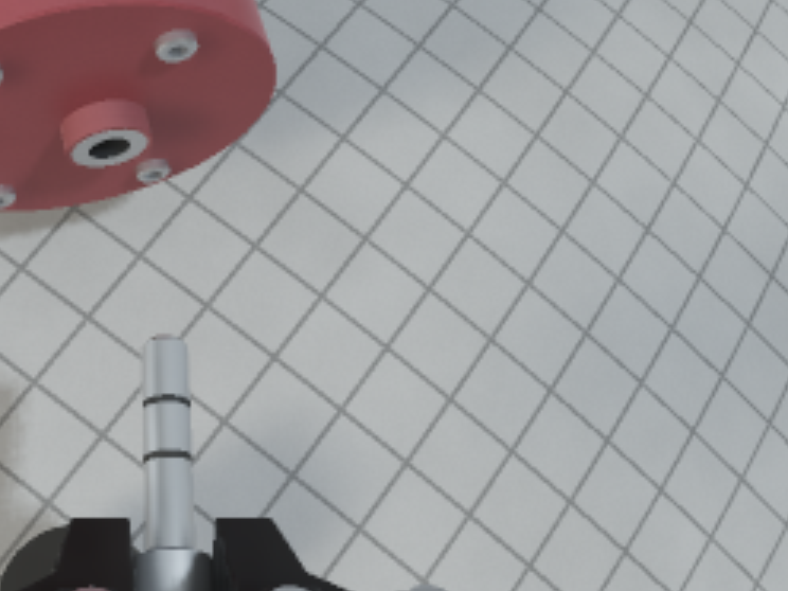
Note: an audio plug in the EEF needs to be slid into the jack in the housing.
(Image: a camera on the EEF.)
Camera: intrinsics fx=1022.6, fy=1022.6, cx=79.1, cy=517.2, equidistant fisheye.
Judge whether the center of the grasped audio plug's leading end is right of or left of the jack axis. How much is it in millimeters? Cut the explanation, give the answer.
1.3 mm right

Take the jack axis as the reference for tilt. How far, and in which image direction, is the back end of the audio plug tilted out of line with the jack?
9.7° to the left

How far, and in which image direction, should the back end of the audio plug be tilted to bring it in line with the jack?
9.7° to the right

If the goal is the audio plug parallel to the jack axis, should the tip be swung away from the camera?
no

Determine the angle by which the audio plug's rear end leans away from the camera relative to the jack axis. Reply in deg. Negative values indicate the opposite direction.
-10.6

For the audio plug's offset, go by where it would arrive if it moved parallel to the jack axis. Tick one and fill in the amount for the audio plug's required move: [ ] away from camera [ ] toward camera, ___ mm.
Away from camera, 9.0 mm

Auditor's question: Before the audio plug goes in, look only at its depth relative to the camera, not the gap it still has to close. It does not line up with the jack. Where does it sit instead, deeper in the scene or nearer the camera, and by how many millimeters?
Nearer the camera, 9.0 mm

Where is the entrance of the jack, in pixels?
(109, 148)

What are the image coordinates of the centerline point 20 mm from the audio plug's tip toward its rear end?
(168, 483)

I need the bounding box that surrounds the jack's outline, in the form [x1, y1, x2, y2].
[88, 138, 130, 158]

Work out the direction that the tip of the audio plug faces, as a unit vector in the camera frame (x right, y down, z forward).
[0.00, -0.96, 0.27]

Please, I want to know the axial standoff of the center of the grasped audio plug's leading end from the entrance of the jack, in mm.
34.5

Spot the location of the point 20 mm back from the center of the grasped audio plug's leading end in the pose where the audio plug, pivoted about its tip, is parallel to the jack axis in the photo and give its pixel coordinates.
(195, 485)

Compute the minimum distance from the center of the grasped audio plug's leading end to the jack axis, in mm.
9.1
